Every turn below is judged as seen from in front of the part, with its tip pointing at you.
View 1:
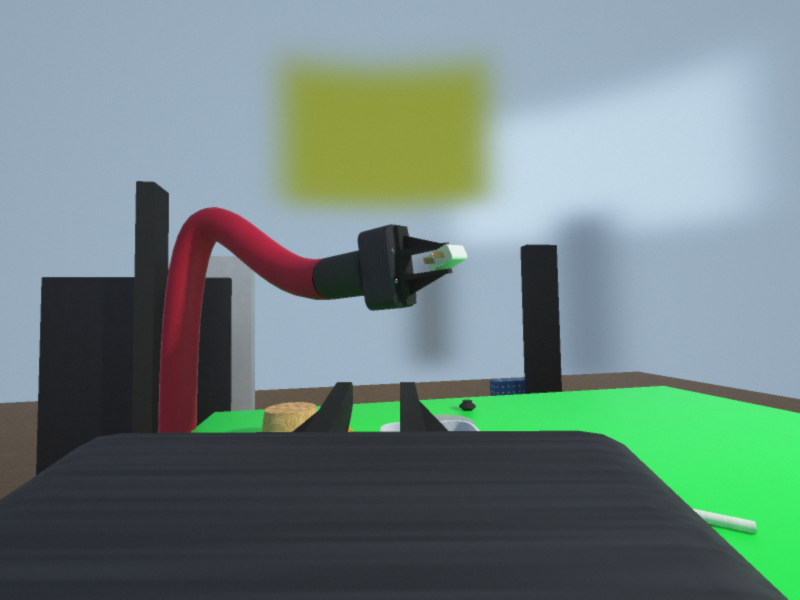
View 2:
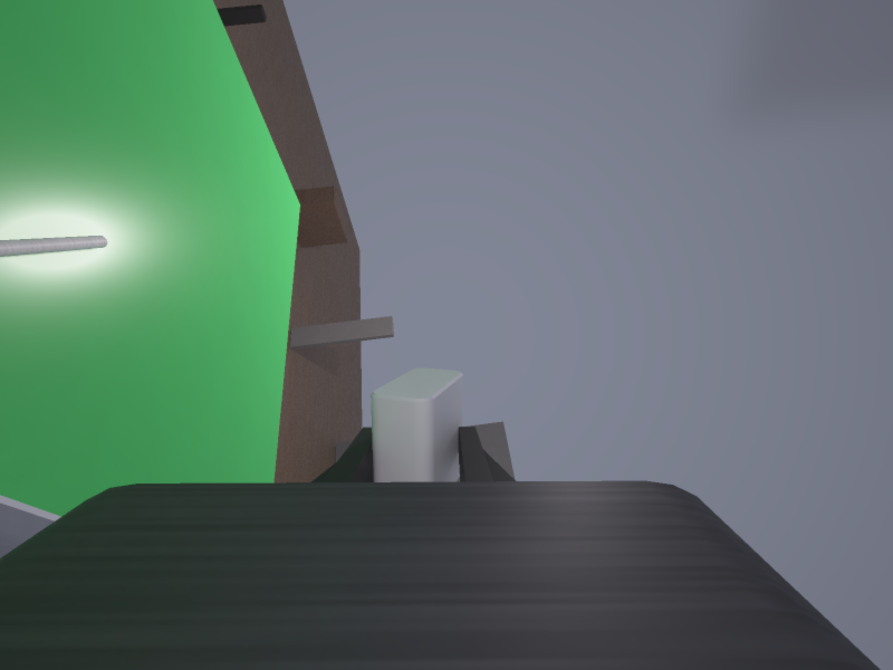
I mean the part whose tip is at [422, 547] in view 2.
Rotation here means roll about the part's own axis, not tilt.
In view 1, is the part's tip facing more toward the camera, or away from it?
Toward
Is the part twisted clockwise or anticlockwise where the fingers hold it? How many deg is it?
Anticlockwise, 19°
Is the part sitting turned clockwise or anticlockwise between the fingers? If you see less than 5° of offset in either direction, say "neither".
Anticlockwise
